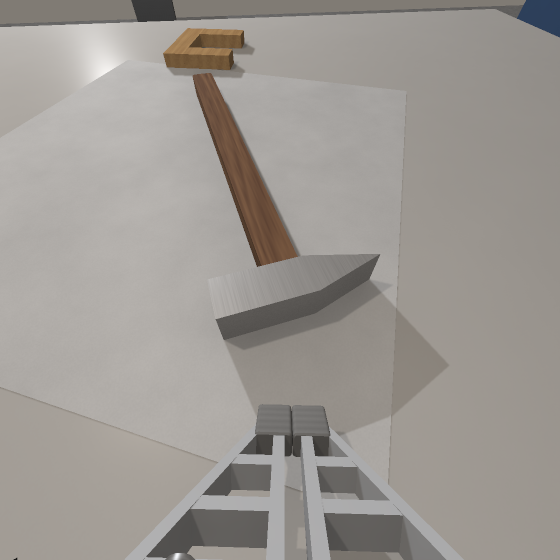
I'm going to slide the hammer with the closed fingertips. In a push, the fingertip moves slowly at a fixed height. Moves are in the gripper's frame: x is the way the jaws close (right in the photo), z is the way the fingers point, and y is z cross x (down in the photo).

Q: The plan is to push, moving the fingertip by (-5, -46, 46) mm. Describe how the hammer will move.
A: It slides along with almost no turn.

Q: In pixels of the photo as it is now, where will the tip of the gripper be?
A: (281, 265)

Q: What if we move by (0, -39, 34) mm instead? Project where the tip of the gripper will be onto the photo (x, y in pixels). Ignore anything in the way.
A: (291, 284)
